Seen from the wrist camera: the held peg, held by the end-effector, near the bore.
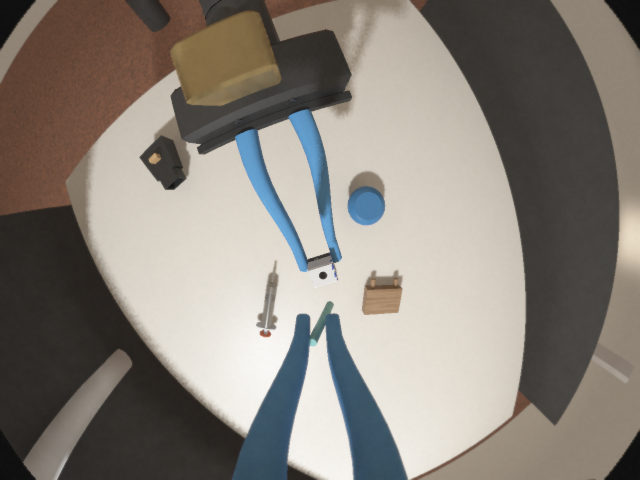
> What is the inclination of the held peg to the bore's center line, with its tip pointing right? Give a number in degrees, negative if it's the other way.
16

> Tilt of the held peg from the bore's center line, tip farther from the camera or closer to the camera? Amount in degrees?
Farther, 2 degrees

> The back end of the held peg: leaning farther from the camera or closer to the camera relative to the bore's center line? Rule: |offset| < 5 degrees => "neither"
neither

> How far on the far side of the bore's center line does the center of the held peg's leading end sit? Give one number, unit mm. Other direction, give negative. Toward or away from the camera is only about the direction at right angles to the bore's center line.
9
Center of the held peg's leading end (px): [330, 304]
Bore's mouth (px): [323, 275]
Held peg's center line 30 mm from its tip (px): [316, 334]
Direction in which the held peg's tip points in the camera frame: [0.26, -0.24, 0.93]
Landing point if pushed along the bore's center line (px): [328, 287]
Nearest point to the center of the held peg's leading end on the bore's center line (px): [324, 291]
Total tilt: 16 degrees
